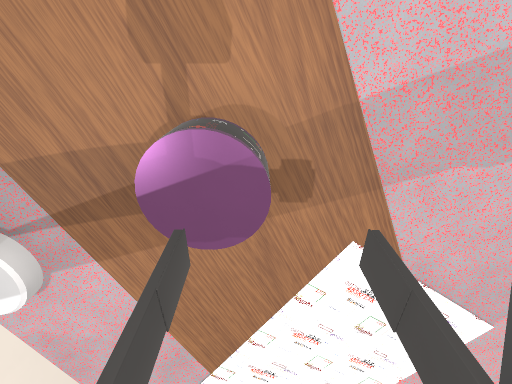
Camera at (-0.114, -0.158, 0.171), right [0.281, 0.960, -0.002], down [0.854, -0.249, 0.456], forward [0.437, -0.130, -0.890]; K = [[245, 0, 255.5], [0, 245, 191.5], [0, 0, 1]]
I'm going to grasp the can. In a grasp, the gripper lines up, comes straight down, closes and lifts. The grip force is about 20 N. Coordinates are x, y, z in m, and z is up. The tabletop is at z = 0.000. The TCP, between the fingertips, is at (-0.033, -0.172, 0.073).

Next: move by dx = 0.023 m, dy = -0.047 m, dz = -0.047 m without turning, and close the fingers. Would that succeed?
No.

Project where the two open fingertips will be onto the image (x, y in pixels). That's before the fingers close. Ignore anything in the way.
(157, 243) and (277, 243)

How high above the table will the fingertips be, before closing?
0.026 m

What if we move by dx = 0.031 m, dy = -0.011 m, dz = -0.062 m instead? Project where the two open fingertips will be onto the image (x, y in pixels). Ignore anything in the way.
(210, 228) and (322, 229)

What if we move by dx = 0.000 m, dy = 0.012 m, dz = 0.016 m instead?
(203, 264) and (404, 265)
